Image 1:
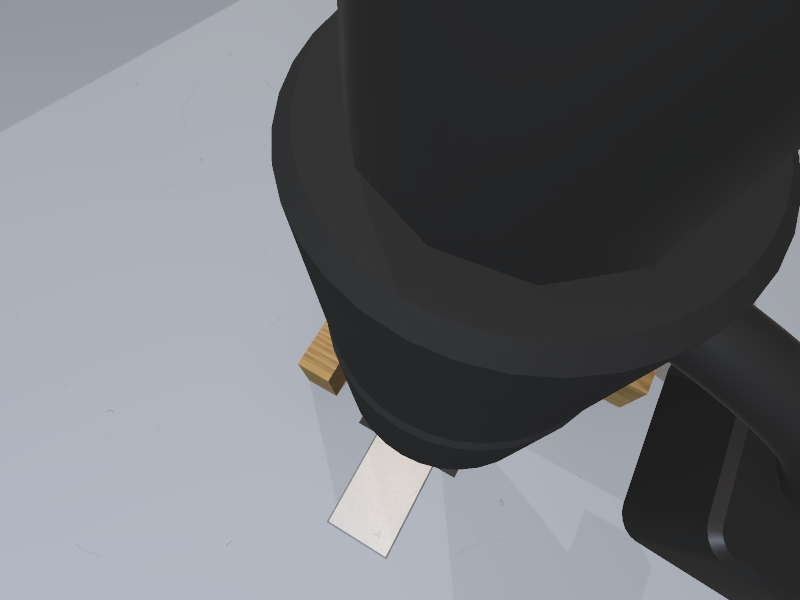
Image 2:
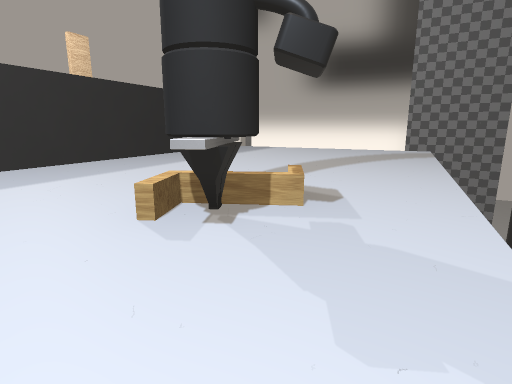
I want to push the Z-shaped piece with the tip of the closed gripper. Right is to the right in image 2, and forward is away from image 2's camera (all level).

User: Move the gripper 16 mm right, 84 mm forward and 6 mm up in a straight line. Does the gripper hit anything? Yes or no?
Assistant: Yes
